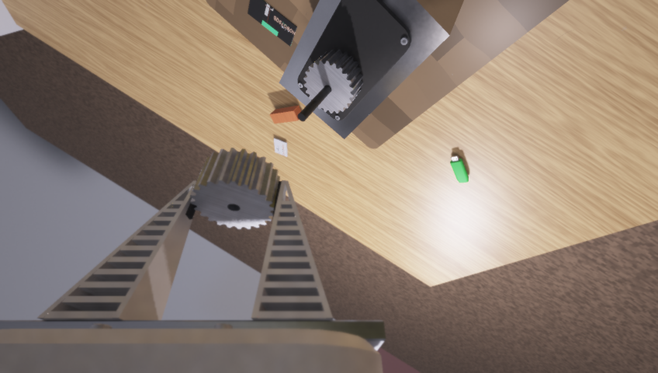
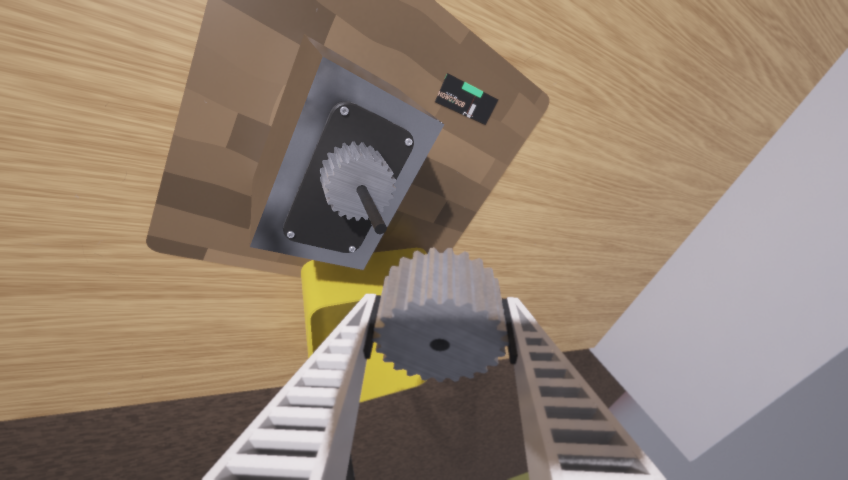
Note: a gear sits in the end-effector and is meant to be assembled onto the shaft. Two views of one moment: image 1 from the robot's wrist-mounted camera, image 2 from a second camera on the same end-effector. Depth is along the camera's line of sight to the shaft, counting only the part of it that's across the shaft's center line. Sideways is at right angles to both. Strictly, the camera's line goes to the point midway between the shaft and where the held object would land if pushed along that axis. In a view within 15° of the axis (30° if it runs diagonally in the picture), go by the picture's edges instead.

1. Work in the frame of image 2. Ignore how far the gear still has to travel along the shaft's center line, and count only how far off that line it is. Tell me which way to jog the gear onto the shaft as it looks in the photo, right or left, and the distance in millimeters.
Left, 9.1 millimeters

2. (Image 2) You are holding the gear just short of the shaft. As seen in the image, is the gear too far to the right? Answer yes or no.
Yes

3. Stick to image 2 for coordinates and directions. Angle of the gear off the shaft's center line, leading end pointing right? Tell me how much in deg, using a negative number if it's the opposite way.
23

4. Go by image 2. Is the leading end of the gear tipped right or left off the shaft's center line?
Right

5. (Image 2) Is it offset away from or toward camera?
Toward

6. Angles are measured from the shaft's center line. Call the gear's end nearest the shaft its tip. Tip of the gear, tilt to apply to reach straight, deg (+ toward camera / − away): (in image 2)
9°
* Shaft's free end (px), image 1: (301, 117)
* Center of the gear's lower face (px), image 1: (243, 175)
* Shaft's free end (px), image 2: (380, 229)
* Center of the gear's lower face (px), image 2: (441, 292)
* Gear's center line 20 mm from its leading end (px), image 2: (439, 342)
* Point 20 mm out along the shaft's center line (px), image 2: (393, 255)
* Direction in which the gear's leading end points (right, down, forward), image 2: [0.05, -0.60, 0.80]
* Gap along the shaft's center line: 52.3 mm
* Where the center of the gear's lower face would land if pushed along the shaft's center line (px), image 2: (395, 214)
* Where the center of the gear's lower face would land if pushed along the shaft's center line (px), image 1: (292, 123)
